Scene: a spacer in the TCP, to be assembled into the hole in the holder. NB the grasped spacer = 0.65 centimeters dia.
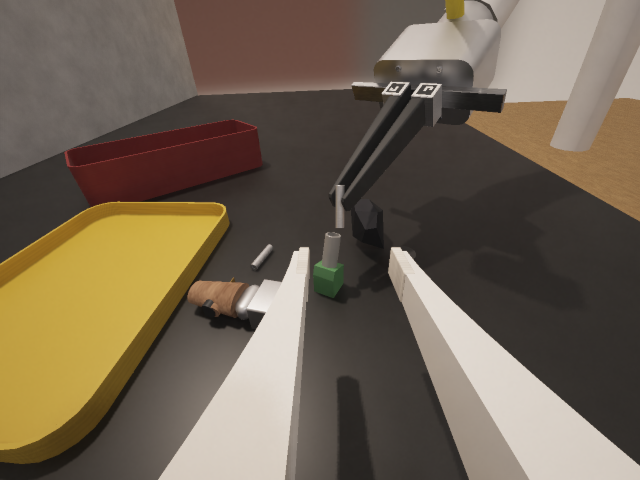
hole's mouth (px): (333, 234)
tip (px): (339, 227)
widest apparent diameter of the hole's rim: 12 px
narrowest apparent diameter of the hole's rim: 4 px
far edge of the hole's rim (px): (333, 232)
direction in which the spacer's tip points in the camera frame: [0.01, 0.98, 0.21]
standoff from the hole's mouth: 4.2 mm
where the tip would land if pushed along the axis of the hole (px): (339, 232)

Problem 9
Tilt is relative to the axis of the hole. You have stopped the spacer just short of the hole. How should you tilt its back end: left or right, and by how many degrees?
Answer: Right, 7°

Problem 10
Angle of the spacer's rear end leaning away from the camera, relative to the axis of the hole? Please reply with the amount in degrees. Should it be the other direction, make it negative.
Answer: 6

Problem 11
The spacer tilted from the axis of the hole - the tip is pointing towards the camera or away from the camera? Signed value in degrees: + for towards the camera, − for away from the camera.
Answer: 6

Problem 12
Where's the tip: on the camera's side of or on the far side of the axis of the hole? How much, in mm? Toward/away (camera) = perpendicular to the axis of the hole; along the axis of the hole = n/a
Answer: Hard to tell from this view: somewhere between 3.0 mm to the far side and 13.0 mm to the far side. I'd look again from closer, or from another side.
